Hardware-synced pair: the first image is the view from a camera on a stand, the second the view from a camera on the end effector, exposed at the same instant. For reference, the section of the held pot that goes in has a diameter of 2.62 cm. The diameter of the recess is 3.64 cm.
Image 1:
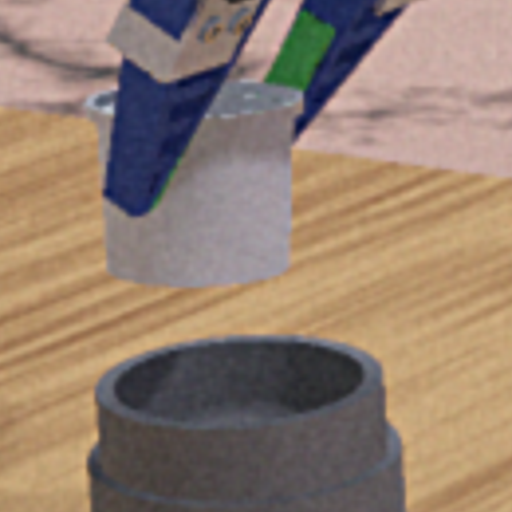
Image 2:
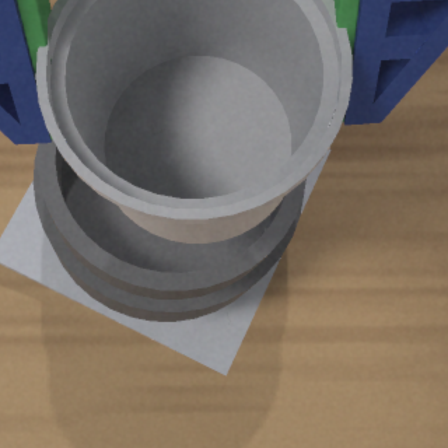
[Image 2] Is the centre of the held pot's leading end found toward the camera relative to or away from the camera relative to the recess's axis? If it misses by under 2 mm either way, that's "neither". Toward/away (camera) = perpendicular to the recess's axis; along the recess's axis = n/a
Toward

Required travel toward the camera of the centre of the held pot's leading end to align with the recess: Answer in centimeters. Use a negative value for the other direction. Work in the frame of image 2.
-0.36

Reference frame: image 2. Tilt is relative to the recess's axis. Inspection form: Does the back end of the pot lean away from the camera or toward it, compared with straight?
The back end leans 1.9° toward the camera.

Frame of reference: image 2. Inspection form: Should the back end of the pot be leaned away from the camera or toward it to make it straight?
The back end should be leaned 1.9° away from the camera.

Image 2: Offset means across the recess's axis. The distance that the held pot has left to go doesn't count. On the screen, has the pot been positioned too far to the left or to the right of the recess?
It has been positioned too far to the right.

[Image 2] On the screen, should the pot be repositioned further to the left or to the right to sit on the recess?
It should be repositioned further to the left.
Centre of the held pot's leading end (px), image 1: [198, 267]
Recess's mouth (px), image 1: [238, 380]
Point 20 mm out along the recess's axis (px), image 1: [228, 250]
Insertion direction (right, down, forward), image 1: [0.13, 0.95, 0.30]
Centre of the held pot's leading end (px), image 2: [197, 145]
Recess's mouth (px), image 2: [174, 156]
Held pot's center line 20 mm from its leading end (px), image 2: [194, 85]
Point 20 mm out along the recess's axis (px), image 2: [183, 108]
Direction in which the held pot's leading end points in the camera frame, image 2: [0.03, 0.22, 0.98]
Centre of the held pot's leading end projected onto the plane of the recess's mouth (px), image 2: [187, 182]
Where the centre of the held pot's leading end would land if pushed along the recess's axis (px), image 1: [206, 381]

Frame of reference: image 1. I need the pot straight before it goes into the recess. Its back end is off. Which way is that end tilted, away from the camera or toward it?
Away from the camera.

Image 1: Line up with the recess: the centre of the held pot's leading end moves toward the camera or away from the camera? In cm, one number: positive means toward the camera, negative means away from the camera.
0.06
